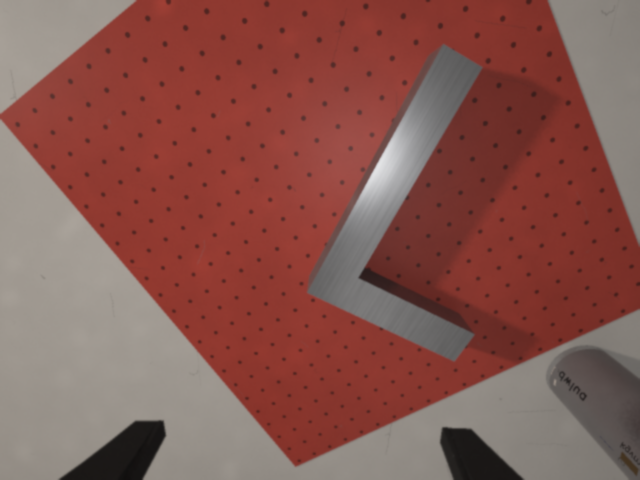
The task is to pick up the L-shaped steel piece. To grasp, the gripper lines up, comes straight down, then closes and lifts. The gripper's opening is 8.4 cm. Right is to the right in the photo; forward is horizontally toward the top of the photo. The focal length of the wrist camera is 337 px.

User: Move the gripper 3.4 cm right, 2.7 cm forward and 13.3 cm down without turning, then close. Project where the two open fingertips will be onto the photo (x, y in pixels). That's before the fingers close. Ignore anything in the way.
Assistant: (303, 228) and (432, 230)

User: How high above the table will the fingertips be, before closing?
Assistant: 2.6 cm

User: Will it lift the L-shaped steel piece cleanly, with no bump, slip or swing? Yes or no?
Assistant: No

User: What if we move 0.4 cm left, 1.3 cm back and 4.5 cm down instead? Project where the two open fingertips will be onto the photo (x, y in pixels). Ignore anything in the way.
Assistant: (206, 365) and (395, 369)

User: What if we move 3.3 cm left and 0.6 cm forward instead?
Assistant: (53, 408) and (330, 415)

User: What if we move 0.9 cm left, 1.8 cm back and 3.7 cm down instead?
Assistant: (190, 389) and (387, 393)

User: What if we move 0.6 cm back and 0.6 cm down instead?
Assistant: (176, 425) and (432, 431)

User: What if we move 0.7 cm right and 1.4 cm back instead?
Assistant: (192, 463) and (456, 470)

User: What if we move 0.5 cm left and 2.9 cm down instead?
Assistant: (185, 366) and (402, 370)

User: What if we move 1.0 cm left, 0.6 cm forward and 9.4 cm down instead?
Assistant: (222, 282) and (370, 284)

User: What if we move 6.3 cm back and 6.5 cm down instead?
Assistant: (235, 419) and (389, 423)
